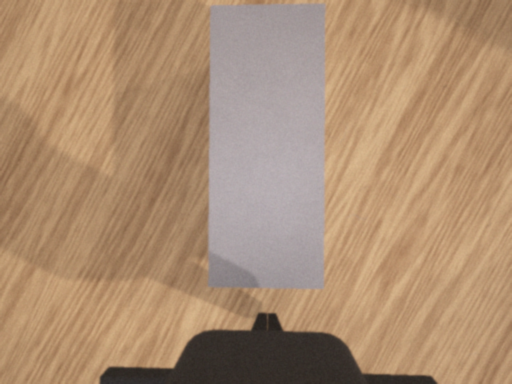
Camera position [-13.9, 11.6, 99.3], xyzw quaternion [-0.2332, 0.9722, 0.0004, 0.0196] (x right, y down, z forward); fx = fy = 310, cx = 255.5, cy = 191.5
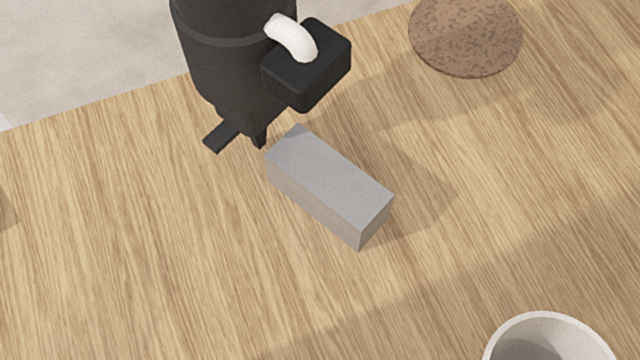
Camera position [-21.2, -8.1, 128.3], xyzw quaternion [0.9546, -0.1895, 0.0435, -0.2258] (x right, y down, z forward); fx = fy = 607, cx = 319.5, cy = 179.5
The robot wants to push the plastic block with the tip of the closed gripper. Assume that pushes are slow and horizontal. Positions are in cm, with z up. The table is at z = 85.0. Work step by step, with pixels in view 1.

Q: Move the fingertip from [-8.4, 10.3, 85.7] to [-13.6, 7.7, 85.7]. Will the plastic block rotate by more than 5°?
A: Center of mass: [266, 154]
Path: [171, 112] to [302, 111]
Looking along the push, its line passes 2.0 cm left of the center of mass.
Pushing on the left turns it clockwise.
Answer: Yes.
